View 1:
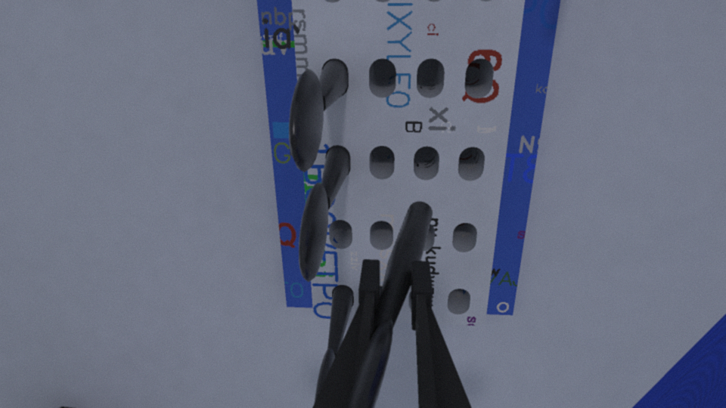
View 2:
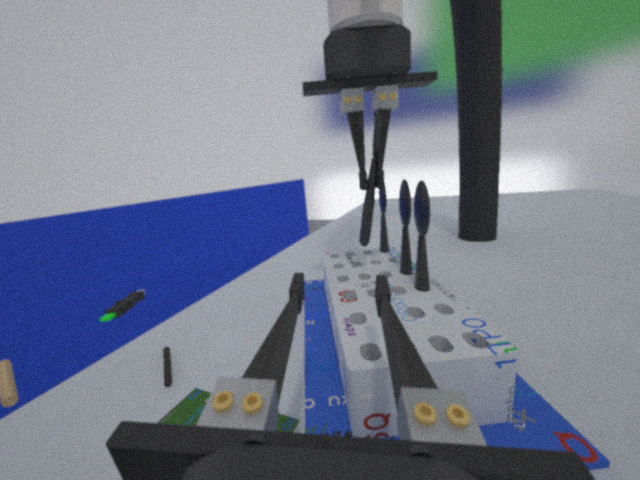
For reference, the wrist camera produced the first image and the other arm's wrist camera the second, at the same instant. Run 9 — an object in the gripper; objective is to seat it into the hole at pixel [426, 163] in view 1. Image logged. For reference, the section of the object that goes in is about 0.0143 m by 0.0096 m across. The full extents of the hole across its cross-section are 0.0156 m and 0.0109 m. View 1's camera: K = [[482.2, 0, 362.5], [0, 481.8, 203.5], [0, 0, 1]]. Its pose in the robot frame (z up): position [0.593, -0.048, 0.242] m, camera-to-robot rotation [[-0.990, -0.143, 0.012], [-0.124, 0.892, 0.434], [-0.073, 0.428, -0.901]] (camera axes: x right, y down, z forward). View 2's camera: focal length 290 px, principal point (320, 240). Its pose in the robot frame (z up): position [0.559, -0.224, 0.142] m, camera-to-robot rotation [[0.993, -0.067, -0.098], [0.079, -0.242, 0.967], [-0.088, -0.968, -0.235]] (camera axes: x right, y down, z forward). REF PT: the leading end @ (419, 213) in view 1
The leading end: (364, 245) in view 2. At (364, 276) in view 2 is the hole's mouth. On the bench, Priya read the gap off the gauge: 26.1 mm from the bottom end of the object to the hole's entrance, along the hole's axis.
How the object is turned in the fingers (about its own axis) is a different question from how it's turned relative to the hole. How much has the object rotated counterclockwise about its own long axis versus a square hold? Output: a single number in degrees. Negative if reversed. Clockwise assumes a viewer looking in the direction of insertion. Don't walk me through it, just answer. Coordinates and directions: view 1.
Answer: -19

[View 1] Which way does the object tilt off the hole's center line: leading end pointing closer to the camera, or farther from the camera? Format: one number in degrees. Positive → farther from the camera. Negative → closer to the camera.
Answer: 4

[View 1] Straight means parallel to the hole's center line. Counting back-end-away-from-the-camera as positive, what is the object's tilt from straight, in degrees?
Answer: -4 degrees

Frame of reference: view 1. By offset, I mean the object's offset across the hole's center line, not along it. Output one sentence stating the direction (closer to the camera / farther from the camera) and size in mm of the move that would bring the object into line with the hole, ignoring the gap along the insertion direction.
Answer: Move it 10.7 mm closer to the camera.

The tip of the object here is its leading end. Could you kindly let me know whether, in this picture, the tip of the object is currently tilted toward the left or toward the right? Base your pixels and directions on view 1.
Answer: The tip is tilted toward the right.

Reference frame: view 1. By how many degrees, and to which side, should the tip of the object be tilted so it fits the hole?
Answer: 9° to the left

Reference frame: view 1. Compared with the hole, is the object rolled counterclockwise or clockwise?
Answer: clockwise

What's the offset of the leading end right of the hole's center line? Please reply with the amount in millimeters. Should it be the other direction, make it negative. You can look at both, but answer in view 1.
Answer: -4.9
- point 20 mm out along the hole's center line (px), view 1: (428, 181)
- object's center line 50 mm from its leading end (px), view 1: (398, 279)
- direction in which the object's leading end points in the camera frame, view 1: [0.23, -0.37, 0.90]
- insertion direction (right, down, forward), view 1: [0.07, -0.43, 0.90]
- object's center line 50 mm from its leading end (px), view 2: (370, 190)
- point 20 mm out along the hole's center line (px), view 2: (363, 255)
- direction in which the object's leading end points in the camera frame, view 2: [-0.07, 0.96, 0.27]
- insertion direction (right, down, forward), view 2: [0.09, 0.97, 0.23]
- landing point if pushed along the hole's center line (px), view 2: (365, 271)
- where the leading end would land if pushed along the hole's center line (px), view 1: (417, 187)
